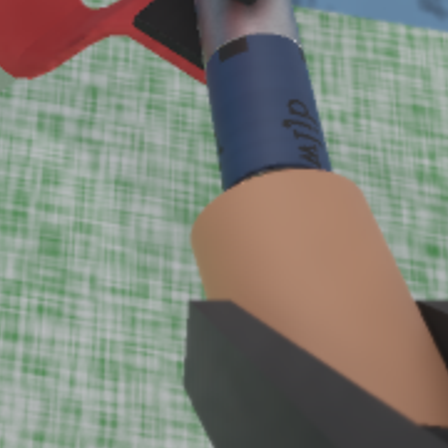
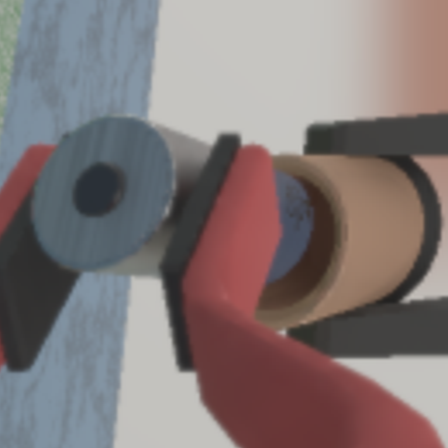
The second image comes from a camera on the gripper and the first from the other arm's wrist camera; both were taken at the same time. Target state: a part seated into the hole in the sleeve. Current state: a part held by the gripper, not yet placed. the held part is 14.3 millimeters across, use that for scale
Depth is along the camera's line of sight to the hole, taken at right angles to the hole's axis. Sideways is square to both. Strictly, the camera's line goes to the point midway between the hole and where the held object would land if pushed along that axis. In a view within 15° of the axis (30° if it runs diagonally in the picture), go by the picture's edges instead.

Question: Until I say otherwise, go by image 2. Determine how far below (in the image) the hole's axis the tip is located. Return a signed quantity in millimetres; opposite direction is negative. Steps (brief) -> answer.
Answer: Tip at [261, 227], hole at [273, 240]
Gap along the axis ≈ 4.7 mm
Pushed straight in, it lands at [275, 225]
Its miss has a component of 14.9 px toward the top of the picture
Scale that way ≈ 7.93 px/mm
Offset = 14.9 / 7.93 = 1.9 mm
Answer: -1.9
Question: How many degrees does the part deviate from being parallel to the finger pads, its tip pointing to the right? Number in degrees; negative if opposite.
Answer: 2
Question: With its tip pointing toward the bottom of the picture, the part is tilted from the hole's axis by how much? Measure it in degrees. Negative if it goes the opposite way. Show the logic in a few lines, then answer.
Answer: Tip at [261, 227]
50 mm back along its center line: [102, 190]
If it were straight, that would be at [43, 251]
The difference has a component of 54.7 px toward the top of the picture
At about 11.36 px/mm, that's 54.7 / 11.36 = 4.8 mm
Its rear end leans asin(4.8 / 50) = 6° that way, so its tip points toward the bottom of the picture
Answer: 6
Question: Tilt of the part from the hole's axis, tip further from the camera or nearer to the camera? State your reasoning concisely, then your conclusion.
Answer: Tip at [261, 227]
50 mm back along its center line: [102, 190]
If it were straight, that would be at [43, 251]
The difference has a component of 51.7 px nearer to the camera
At about 9.71 px/mm, that's 51.7 / 9.71 = 5.3 mm
Its rear end leans asin(5.3 / 50) = 6° that way, so its tip points further from the camera
Answer: Further
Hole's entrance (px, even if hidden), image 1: [275, 223]
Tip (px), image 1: [279, 196]
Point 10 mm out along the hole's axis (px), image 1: [254, 168]
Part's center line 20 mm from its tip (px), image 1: [258, 88]
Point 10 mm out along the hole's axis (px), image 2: [242, 245]
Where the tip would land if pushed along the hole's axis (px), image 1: [289, 223]
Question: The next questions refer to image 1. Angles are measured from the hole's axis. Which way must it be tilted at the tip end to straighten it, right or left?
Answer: right
